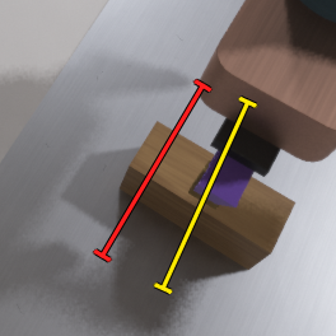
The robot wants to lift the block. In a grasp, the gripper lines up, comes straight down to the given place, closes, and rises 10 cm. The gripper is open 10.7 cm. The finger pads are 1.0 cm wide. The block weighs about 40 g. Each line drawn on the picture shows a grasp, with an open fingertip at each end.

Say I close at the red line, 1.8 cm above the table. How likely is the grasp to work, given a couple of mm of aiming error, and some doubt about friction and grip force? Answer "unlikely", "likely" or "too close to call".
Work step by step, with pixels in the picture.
Open fingertips: (102, 255) and (202, 85)
Way in: clear.
The fingers overlap it by 1.5 cm from their tips.
Width at the pads: 2.7 cm
Once gripped, the pads press on it head-on.
Weight: about 40 g
Center of mass: (202, 195), 2.6 cm horizontally from the middle of where it's gripped
The pads can hold that.
Answer: likely
